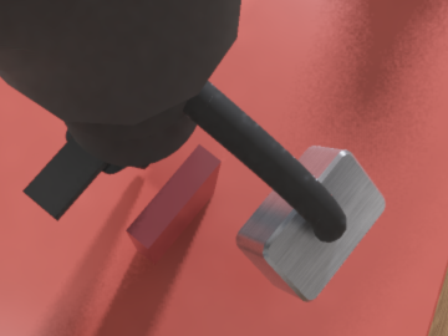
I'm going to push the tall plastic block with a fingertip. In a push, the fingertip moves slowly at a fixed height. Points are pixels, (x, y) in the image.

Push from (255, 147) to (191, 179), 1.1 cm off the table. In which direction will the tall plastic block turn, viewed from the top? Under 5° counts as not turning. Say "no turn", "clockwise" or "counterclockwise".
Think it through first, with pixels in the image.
In the image, it goes mostly left.
The center of mass is at (175, 209). Projected to the push's height, it's at (175, 218).
The push's line passes above the center of mass.
Pushing left, above the center of mass, turns it counterclockwise.
Answer: counterclockwise
